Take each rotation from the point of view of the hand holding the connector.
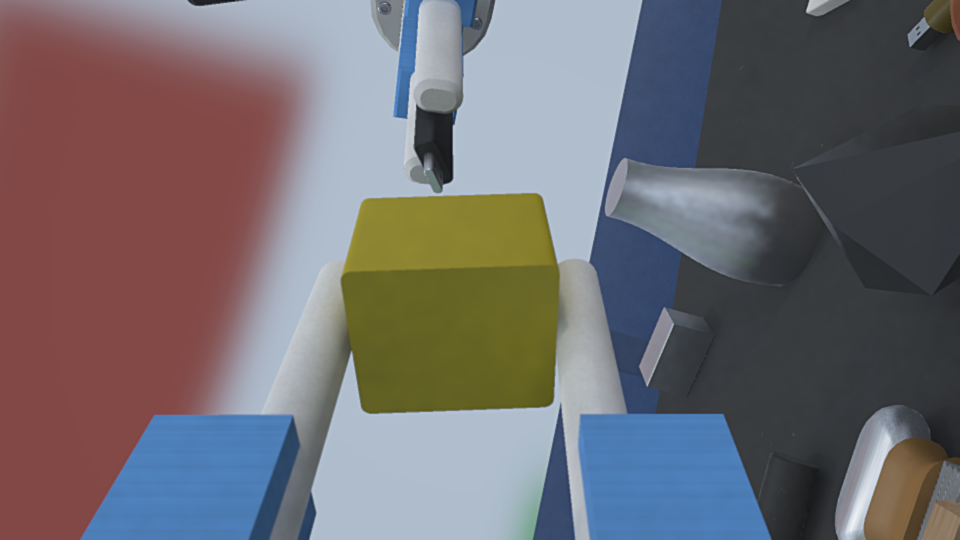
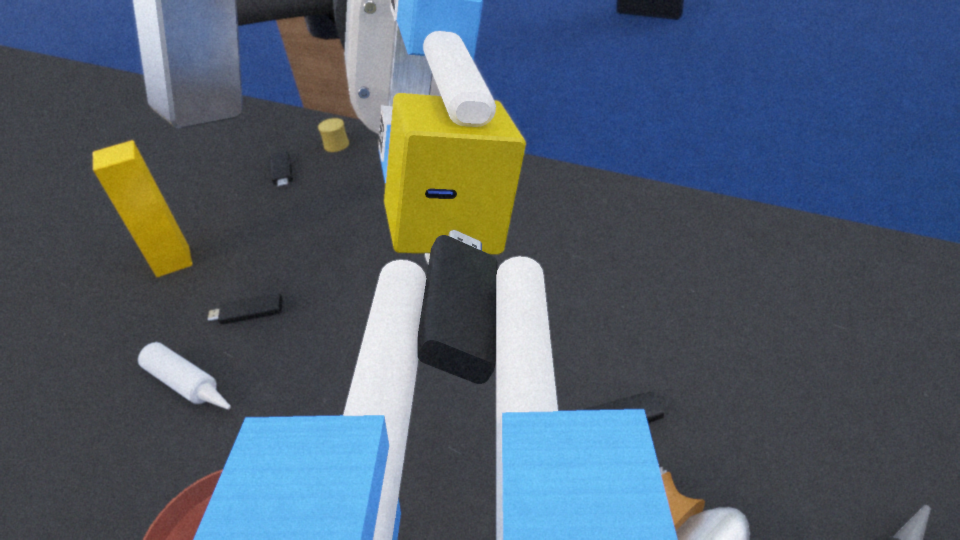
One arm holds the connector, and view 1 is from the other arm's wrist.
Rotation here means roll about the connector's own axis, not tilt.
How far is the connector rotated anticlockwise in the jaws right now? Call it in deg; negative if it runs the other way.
-30

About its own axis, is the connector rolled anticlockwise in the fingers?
No
